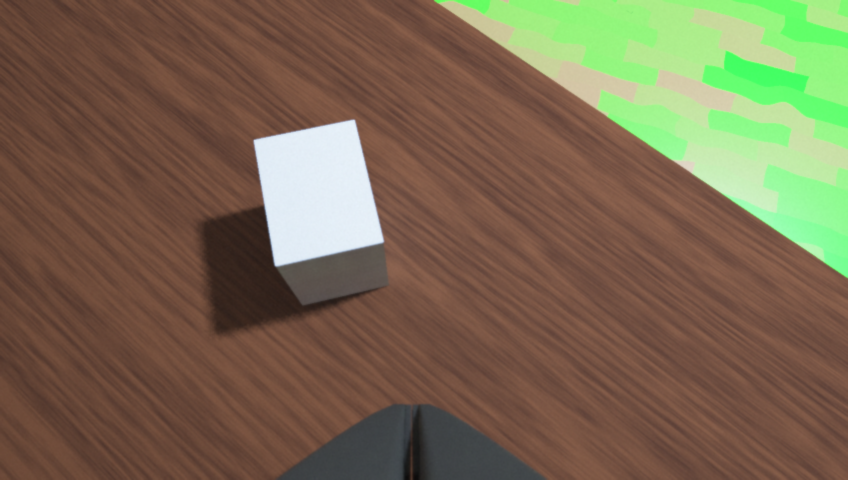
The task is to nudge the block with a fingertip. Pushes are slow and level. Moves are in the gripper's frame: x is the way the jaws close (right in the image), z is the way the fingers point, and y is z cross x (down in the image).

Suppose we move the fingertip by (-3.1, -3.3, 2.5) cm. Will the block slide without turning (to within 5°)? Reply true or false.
false

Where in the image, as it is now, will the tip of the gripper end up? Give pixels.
(304, 259)

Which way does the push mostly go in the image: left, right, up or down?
up

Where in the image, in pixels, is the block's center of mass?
(326, 218)

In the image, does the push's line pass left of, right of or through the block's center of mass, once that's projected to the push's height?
Left of it

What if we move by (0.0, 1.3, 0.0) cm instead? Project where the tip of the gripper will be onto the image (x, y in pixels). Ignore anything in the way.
(411, 454)

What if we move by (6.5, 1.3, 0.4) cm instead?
(647, 444)

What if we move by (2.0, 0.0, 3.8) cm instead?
(474, 346)
